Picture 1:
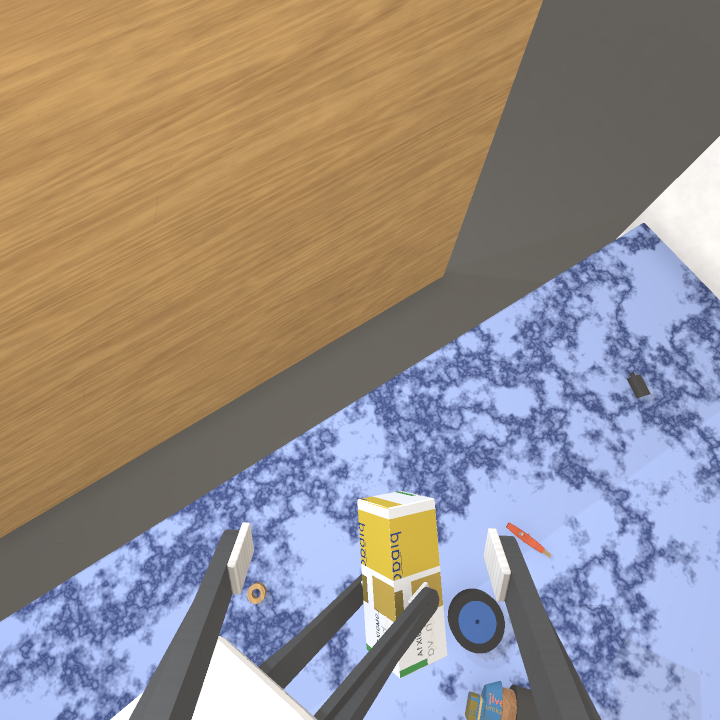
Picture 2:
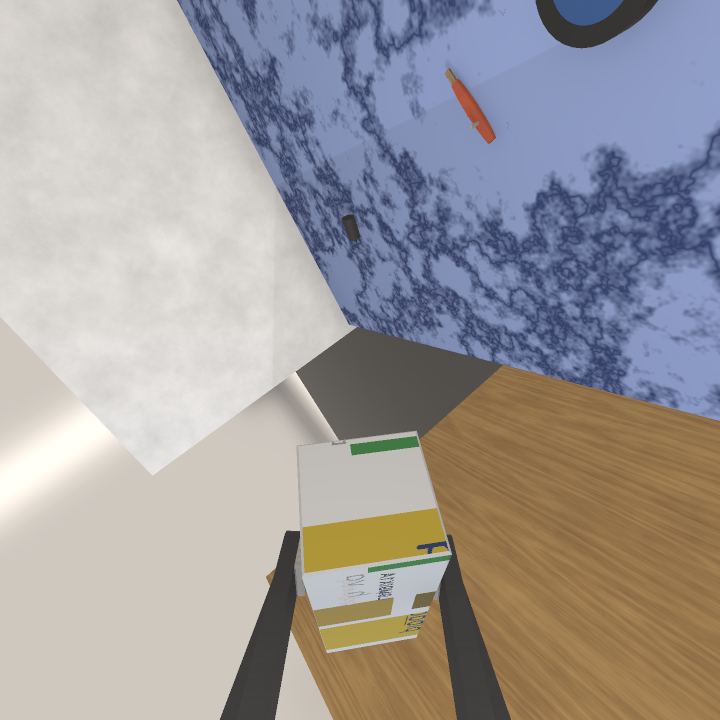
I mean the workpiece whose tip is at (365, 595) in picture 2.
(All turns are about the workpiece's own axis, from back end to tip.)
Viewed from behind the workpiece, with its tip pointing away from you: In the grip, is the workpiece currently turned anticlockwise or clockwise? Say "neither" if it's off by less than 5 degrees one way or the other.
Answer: Anticlockwise

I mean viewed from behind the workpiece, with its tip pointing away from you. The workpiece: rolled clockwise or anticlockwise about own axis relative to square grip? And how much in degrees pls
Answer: Anticlockwise, 10 degrees
